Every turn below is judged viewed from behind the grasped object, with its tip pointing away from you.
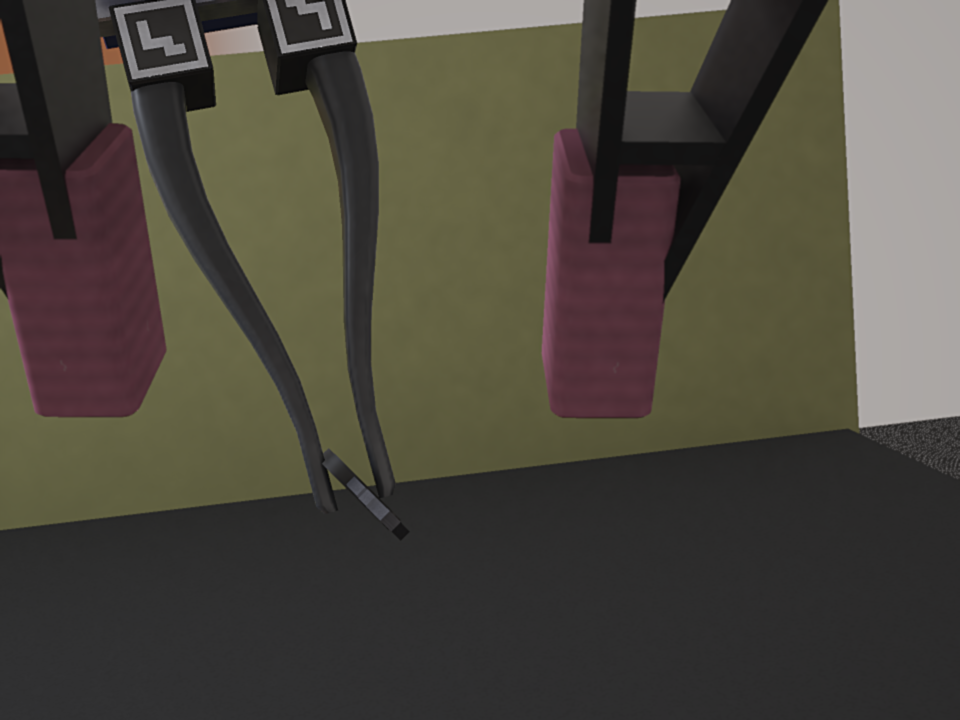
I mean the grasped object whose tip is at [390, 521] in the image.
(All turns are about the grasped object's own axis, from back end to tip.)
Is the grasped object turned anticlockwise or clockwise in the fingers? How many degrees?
30.1° clockwise
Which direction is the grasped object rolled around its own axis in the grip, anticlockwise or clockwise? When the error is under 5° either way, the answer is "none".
Clockwise
